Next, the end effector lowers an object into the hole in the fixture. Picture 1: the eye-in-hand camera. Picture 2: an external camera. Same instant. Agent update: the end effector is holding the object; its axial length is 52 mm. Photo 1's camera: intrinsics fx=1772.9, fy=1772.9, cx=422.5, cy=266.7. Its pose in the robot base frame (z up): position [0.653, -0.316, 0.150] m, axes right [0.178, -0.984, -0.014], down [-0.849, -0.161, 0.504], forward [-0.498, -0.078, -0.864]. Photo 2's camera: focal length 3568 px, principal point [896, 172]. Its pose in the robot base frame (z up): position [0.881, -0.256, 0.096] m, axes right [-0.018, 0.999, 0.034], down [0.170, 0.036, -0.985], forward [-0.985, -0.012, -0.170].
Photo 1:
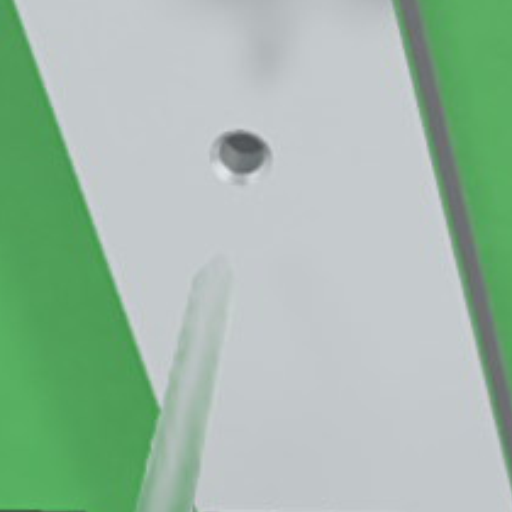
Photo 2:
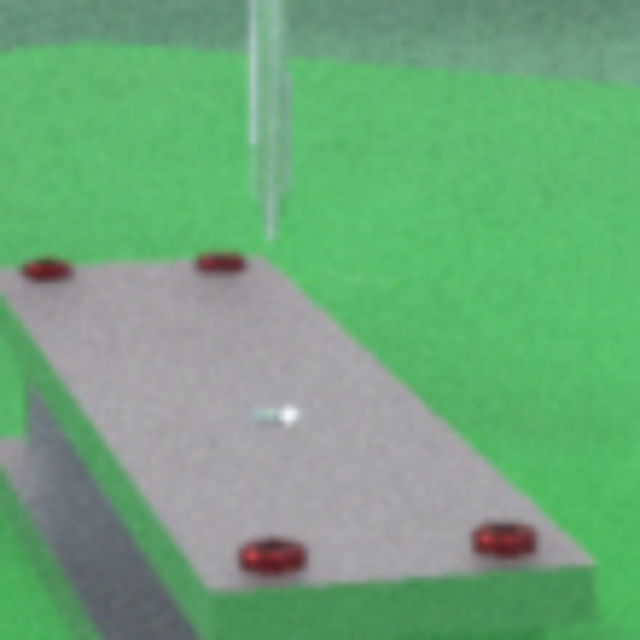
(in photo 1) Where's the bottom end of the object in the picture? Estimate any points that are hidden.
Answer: [220, 255]
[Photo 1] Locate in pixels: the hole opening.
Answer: [240, 158]
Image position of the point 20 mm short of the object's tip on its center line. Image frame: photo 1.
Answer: [188, 399]
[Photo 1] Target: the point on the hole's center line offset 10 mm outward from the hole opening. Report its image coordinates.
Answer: [227, 217]
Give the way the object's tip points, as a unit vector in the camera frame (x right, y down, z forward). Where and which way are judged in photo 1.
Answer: [0.00, -0.46, 0.89]
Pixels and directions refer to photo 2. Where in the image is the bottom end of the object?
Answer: [271, 238]
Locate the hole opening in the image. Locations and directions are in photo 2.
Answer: [272, 416]
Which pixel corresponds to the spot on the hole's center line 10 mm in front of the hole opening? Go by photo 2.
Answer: [272, 301]
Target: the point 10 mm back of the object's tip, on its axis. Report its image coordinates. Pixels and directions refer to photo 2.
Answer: [270, 123]
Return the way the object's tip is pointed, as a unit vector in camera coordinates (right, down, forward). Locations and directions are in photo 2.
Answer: [-0.03, 0.98, 0.22]
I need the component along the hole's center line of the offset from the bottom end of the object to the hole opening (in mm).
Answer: 15 mm
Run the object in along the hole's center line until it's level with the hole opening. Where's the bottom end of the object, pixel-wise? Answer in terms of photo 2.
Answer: [271, 415]
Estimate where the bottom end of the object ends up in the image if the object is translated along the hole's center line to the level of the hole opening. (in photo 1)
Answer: [242, 160]
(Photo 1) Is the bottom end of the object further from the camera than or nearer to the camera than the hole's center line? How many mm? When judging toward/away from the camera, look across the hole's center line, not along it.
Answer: 0 mm
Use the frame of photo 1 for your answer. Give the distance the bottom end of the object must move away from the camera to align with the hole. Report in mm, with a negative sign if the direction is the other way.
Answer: 0
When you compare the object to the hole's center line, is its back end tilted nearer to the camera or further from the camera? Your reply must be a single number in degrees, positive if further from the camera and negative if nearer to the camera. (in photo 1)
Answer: -3
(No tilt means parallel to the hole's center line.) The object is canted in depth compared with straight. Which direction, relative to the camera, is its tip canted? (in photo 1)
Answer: Away from the camera
